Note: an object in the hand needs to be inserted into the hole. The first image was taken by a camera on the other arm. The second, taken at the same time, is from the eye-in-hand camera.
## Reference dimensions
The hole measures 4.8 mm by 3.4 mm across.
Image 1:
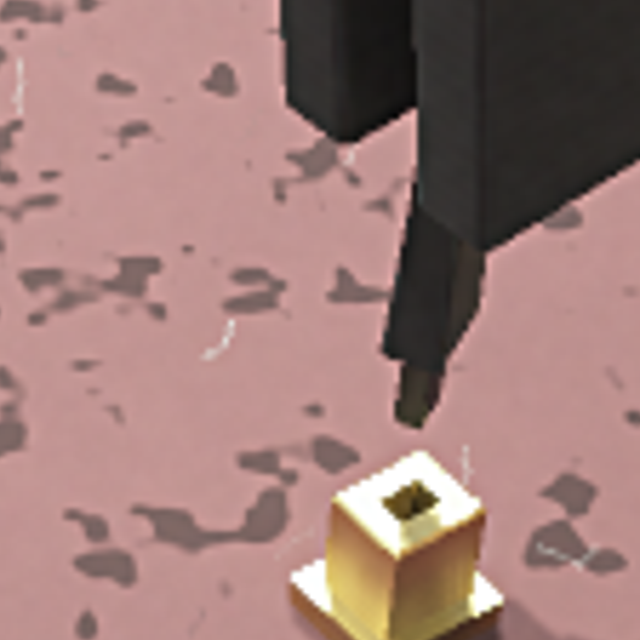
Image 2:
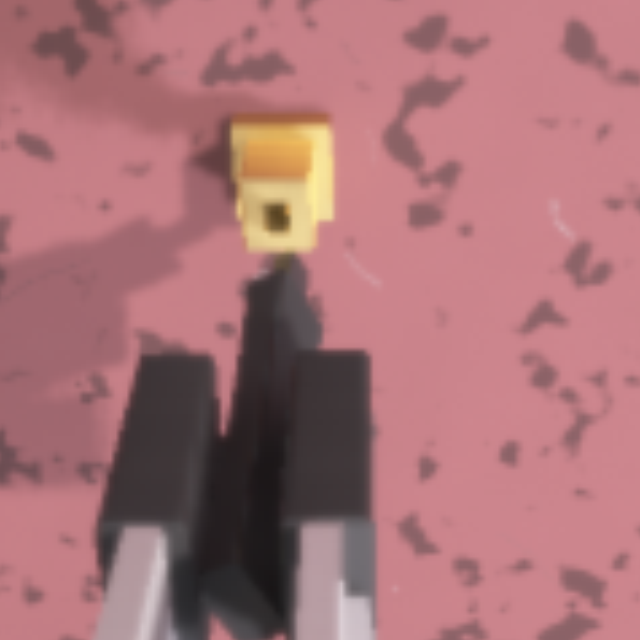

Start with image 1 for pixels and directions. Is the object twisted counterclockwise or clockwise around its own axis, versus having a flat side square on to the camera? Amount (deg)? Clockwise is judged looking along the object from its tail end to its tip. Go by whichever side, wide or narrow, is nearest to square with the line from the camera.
Unclear from this view: somewhere between 23° clockwise and 16° counterclockwise. A closer look or another angle would help.

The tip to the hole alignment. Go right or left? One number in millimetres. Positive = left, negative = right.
-0.6

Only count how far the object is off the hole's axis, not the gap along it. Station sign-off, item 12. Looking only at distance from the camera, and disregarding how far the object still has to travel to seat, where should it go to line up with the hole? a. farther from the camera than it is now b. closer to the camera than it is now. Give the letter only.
b

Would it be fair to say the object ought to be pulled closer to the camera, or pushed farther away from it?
pulled

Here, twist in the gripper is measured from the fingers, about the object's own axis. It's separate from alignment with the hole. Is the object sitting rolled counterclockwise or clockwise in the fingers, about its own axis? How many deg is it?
Hard to tell from this view: somewhere between 5° clockwise and 34° counterclockwise. A closer look or another angle would help.

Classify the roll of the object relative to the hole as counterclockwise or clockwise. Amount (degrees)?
Can't tell exactly from this view: probably between 6° counterclockwise and 45° counterclockwise. A closer look or another angle would help.
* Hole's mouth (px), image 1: (409, 501)
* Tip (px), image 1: (415, 415)
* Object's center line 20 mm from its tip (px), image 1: (444, 246)
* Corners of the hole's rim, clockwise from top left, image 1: (376, 500), (418, 478), (443, 501), (401, 523)
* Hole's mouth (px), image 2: (276, 217)
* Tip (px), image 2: (293, 260)
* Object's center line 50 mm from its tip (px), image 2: (250, 532)
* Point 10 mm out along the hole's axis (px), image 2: (269, 259)
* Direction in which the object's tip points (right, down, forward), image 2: [0.04, -0.61, 0.79]
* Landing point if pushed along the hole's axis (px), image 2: (297, 229)
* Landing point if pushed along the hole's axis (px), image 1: (406, 475)
